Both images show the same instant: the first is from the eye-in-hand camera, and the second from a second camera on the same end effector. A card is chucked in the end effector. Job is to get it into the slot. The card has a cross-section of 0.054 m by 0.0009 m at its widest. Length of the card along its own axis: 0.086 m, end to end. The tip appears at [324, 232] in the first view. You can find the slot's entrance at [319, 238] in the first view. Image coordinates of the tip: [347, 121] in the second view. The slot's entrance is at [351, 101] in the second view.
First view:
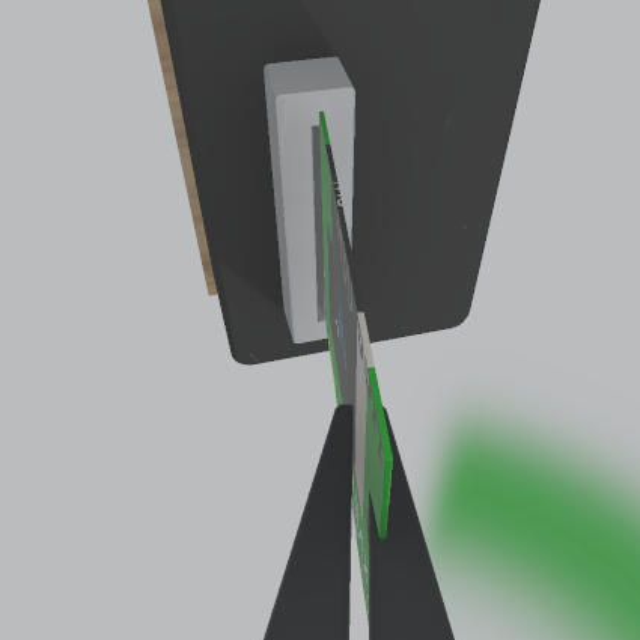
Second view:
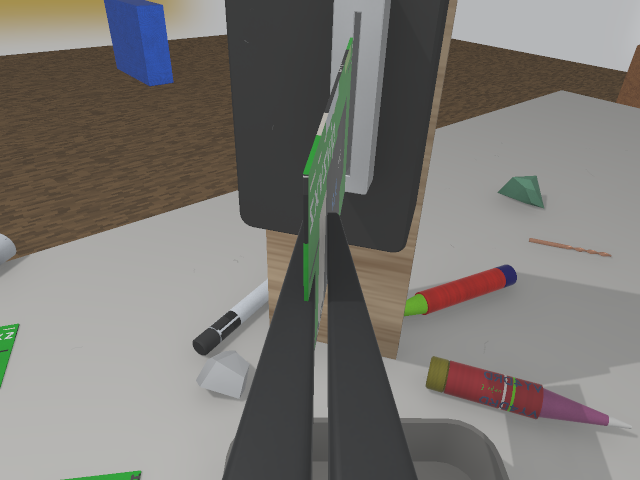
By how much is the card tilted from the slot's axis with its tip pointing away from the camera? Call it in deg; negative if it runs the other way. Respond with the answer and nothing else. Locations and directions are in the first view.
+7
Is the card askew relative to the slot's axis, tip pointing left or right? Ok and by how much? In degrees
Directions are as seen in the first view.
Right, 7°
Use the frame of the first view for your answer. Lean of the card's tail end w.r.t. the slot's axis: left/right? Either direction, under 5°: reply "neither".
Left
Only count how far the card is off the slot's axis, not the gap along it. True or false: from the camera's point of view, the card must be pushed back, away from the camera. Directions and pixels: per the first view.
True
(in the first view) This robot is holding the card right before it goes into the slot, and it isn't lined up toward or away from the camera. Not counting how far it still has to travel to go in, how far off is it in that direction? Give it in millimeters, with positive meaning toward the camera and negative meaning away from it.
+5.3 mm
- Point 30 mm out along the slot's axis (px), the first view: [352, 327]
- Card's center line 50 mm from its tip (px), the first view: [350, 393]
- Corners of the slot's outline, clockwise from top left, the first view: [312, 129], [321, 127], [325, 320], [318, 321]
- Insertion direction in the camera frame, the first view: [-0.27, -0.80, 0.54]
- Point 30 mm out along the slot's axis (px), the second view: [328, 129]
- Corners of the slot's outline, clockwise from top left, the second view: [354, 13], [361, 14], [349, 174], [344, 174]
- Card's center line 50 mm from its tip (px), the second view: [329, 199]
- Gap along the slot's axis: 5.1 mm
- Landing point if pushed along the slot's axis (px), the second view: [350, 117]
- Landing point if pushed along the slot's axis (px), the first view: [319, 218]
